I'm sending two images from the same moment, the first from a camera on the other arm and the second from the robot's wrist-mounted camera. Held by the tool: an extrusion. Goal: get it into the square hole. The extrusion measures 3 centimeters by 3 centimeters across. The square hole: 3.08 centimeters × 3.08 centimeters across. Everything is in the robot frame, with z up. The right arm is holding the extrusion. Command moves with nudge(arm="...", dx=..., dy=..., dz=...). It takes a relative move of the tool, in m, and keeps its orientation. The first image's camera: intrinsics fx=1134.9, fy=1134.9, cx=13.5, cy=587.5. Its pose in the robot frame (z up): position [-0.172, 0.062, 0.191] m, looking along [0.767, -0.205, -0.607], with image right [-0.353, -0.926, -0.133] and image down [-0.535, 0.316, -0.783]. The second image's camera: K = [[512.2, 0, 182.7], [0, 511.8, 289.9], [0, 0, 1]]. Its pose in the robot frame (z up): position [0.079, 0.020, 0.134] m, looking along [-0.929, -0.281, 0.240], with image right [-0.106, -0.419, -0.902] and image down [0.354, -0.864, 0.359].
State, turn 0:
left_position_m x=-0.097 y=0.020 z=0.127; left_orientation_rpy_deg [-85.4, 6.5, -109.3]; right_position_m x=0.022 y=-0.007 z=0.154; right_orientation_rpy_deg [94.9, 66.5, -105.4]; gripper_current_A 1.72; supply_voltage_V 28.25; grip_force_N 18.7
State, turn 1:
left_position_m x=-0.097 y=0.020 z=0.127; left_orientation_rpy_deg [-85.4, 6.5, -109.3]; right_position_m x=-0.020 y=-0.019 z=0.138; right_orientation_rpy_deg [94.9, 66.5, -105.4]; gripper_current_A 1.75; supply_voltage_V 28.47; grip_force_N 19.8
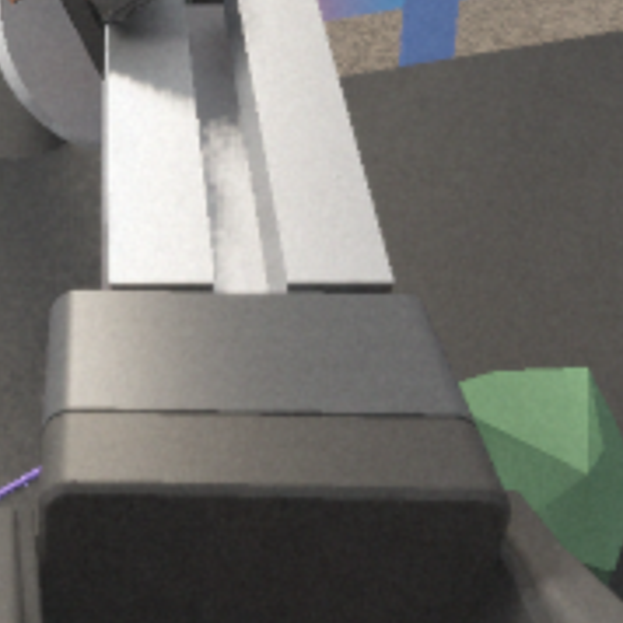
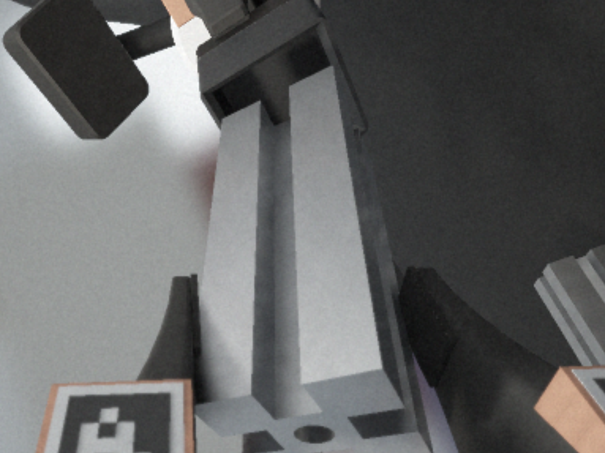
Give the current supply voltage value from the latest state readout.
28.47 V
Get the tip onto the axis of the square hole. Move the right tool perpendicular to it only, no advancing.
nudge(arm="right", dx=0.001, dy=0.002, dz=0.000)
